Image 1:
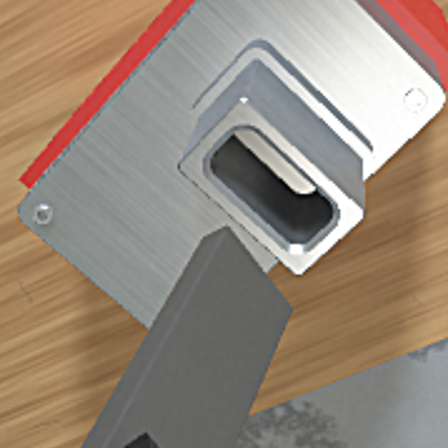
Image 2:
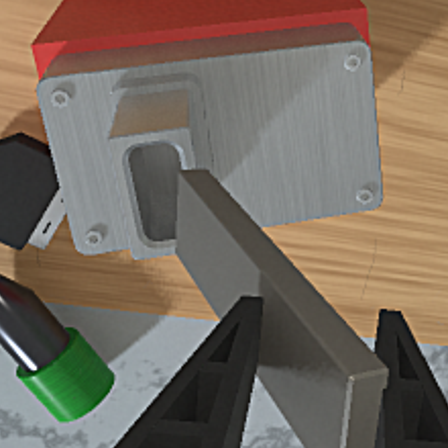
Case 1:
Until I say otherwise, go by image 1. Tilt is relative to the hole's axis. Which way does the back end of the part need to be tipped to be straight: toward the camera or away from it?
The back end needs to be tipped toward the camera.

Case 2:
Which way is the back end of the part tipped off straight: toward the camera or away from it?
The back end is tipped away from the camera.

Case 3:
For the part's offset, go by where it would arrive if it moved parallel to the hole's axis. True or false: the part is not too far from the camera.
False

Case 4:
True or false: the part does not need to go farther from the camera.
True

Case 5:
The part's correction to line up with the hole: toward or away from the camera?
Toward

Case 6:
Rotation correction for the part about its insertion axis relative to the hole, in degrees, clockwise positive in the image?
-12

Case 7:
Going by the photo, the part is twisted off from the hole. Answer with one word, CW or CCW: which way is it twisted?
CW

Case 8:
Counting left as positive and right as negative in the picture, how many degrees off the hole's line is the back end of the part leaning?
10°

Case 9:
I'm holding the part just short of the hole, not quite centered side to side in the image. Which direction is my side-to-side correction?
Rightward.

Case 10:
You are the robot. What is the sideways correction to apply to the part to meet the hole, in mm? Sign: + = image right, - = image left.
+1.1 mm

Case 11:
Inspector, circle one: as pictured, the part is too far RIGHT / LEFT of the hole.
Left
